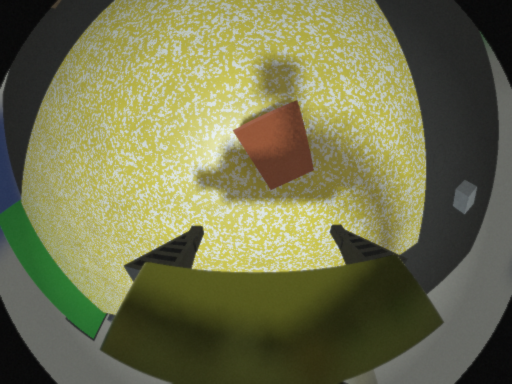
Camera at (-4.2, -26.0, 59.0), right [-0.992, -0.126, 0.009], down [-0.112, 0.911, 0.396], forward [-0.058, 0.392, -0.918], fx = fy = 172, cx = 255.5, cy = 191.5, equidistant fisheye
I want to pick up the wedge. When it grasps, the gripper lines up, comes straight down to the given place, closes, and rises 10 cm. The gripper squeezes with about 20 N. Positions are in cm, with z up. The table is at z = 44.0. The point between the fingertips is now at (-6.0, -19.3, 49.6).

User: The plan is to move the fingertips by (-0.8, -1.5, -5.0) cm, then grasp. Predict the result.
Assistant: It slips out of the fingers as they lift.
